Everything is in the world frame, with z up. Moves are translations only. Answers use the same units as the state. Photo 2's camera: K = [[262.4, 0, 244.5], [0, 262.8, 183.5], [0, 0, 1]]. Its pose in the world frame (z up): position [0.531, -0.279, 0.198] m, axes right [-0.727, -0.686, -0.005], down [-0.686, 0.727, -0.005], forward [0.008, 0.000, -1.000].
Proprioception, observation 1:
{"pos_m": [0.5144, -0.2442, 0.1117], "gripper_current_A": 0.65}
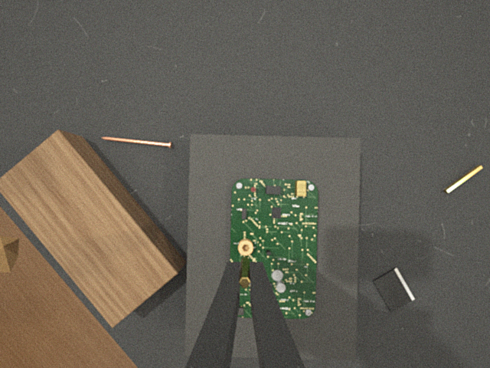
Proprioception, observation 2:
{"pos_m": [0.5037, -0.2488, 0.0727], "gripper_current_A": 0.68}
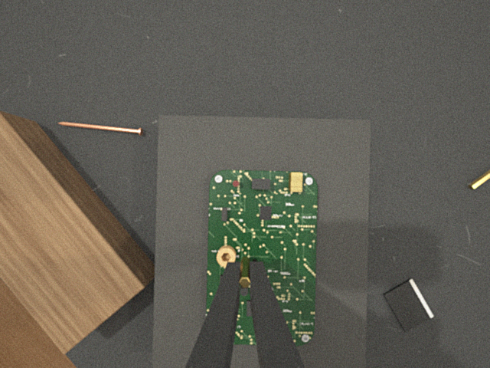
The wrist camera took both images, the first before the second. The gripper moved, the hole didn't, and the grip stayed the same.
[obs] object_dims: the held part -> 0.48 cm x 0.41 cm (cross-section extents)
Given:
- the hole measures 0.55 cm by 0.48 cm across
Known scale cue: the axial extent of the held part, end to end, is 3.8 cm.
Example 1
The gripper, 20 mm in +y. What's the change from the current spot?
[0.0000, 0.0200, 0.0000]
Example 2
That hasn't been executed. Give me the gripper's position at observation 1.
[0.5144, -0.2442, 0.1117]
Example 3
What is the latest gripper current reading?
0.68 A
